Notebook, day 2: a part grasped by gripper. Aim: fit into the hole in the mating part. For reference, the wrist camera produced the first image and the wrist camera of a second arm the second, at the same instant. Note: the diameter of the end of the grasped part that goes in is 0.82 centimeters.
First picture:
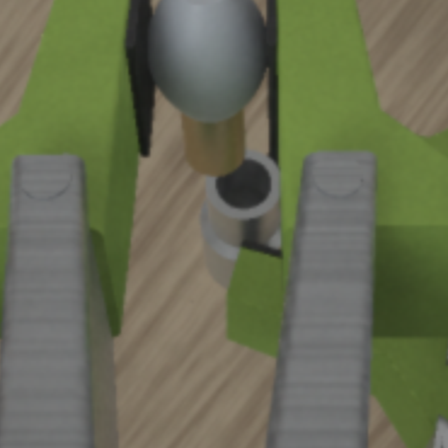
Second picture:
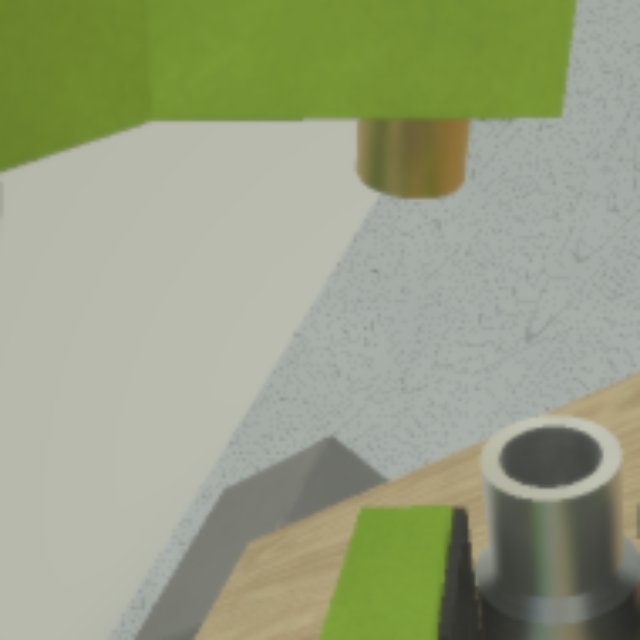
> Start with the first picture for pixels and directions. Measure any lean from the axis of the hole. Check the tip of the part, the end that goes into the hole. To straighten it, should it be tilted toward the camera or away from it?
Away from it

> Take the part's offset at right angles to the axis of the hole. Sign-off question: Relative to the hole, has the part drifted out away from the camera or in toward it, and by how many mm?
In toward the camera, 8.5 mm

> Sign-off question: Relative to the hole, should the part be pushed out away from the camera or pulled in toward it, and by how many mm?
Out away from the camera, 8.5 mm

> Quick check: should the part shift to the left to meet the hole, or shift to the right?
It should shift to the right.

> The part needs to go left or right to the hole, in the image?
Right

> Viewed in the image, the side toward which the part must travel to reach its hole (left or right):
Right
